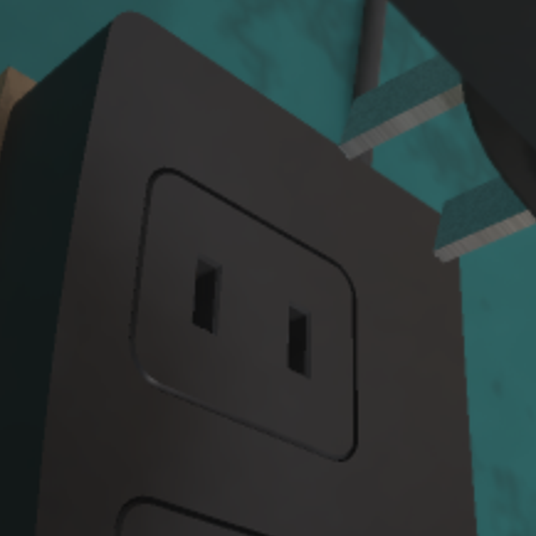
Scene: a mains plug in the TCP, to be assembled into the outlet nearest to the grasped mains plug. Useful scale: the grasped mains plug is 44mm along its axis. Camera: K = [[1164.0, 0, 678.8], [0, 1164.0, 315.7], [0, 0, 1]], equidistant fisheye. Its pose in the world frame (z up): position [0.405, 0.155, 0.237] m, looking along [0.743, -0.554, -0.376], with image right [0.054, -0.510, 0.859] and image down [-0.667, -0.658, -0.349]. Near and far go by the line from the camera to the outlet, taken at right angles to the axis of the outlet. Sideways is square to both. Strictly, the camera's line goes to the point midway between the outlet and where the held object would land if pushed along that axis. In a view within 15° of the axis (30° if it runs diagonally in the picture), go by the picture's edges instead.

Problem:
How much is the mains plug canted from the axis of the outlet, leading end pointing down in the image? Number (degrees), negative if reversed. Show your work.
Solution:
Leading end at (395, 183)
10 mm back along its center line: (495, 135)
If it were straight, that would be at (491, 132)
The difference has a component of 4.9 px down in the image
At about 12.66 px/mm, that's 4.9 / 12.66 = 0.4 mm
Its back end leans asin(0.4 / 10) = 2° that way, so its leading end points up in the image
=> -2
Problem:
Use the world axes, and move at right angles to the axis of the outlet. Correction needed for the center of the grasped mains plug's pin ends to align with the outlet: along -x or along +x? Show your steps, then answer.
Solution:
Move down in the image ≈ 4.6 mm, along [-0.42, -0.91, 0.00]
Move farther from the camera ≈ 7.3 mm, along [0.91, -0.42, 0.00]
x: 4.6 × -0.42 + 7.3 × 0.91 = 4.7 mm
=> +x
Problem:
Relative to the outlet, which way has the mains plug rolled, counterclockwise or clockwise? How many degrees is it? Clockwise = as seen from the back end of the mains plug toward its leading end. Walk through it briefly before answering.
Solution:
Across its leading end, its midline runs from (343, 123) to (445, 238)
Matched to the outlet, that would run from (339, 142) to (446, 220)
So it's rolled about 17° clockwise
=> Clockwise, 17°
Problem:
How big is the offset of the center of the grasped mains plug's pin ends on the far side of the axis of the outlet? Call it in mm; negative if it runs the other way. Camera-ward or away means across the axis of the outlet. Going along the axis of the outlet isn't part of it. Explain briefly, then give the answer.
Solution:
Leading end at (395, 183), outlet at (254, 317)
Gap along the axis ≈ 26.7 mm
Pushed straight in, it lands at (189, 299)
Its miss has a component of 49.4 px closer to the camera
Scale that way ≈ 6.8 px/mm
Offset = 49.4 / 6.8 = 7.3 mm
=> -7.3
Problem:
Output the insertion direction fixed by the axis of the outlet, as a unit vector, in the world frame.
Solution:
[0.00, 0.00, -1.00]
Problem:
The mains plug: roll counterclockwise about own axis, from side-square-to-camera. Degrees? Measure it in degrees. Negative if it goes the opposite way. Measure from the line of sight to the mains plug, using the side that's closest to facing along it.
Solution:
+30
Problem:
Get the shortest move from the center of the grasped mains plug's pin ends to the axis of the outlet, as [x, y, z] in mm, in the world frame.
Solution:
[4.6, -7.3, 0.0]
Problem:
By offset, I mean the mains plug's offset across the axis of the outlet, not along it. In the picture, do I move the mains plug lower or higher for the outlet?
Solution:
Move it lower in the picture.
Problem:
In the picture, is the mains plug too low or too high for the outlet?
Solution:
It's too high in the picture.
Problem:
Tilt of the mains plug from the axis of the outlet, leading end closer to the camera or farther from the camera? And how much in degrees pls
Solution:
Closer, 2°
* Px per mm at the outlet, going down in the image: 10.0
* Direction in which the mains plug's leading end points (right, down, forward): [-0.88, 0.32, 0.34]
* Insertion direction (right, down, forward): [-0.86, 0.35, 0.38]
